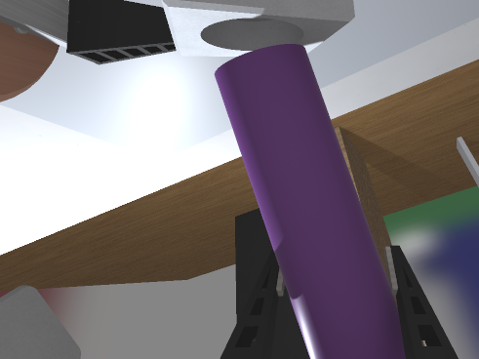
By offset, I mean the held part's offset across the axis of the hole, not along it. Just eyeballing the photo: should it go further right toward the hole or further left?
It should go further left.
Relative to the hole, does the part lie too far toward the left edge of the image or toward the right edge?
It lies too far toward the right edge.
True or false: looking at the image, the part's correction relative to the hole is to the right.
False
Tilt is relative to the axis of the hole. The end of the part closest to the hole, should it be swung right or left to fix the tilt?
It should be swung right.
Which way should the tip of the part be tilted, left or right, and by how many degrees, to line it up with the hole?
Right, 14 degrees
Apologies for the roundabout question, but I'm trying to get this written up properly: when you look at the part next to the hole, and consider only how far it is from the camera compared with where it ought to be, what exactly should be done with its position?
Move it closer to the camera
